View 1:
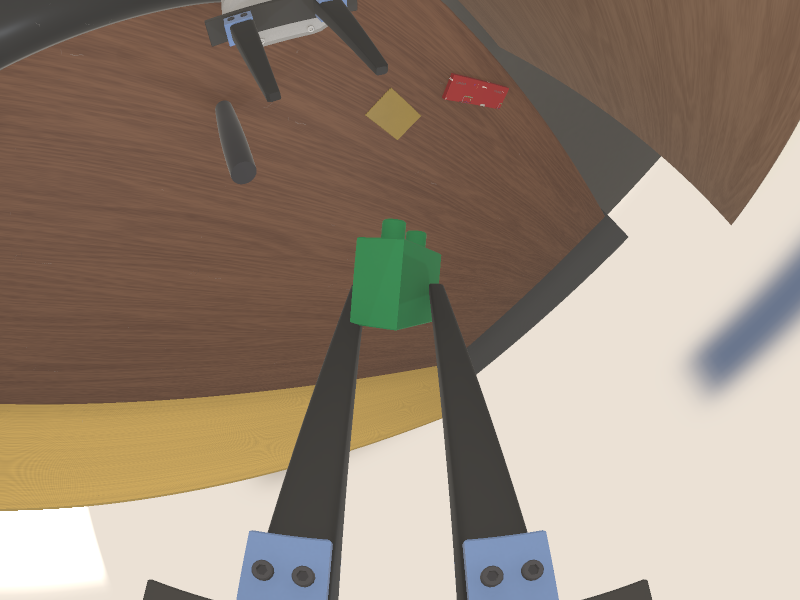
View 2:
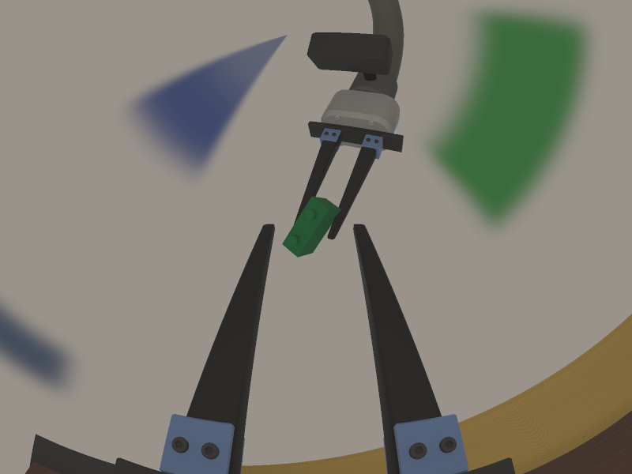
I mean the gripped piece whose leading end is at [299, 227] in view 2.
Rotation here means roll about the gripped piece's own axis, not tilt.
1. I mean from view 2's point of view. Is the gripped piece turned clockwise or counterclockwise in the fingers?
clockwise
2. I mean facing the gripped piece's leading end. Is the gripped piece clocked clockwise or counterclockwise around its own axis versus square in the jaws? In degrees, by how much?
21.9° clockwise
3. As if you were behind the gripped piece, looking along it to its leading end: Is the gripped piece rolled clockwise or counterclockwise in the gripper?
counterclockwise
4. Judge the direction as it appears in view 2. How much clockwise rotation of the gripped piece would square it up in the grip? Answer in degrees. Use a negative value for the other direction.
-21.9
